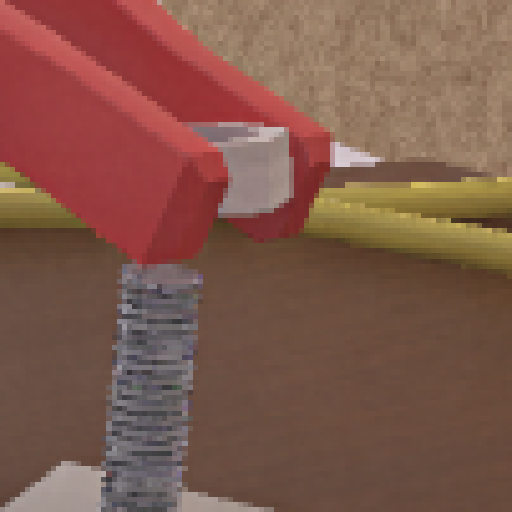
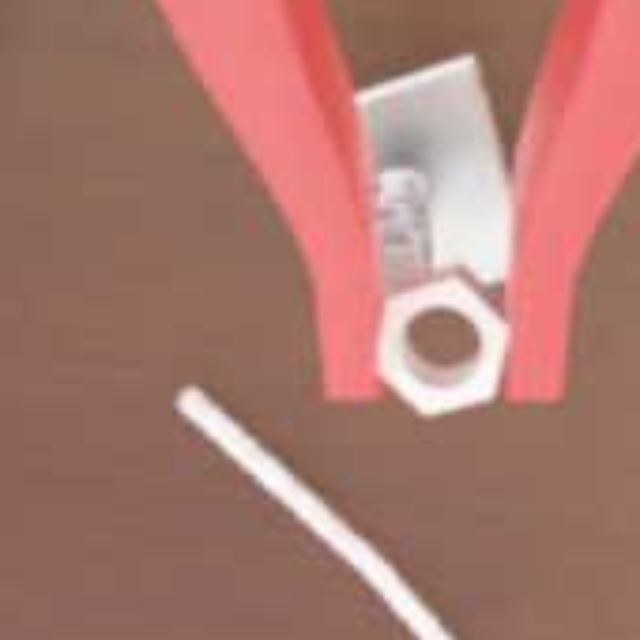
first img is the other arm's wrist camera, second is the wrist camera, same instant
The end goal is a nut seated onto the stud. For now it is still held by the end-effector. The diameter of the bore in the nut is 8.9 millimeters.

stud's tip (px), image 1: (161, 271)
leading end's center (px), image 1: (217, 204)
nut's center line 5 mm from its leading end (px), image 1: (214, 152)
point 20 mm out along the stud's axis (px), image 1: (179, 65)
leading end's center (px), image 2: (445, 328)
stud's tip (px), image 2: (397, 283)
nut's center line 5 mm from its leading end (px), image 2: (442, 342)
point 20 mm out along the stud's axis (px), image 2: (392, 367)
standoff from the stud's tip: 6.4 mm
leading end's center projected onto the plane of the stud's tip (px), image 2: (445, 302)
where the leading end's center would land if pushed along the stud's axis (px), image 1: (211, 269)

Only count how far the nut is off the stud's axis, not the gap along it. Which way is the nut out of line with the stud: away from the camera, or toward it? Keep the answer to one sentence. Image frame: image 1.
It is out of line away from the camera.

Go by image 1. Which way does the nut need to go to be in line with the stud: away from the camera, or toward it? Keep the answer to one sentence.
It needs to go toward the camera.

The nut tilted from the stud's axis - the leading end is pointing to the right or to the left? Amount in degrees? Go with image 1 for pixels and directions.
right, 9°

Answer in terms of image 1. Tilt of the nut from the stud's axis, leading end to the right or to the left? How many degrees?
right, 9°
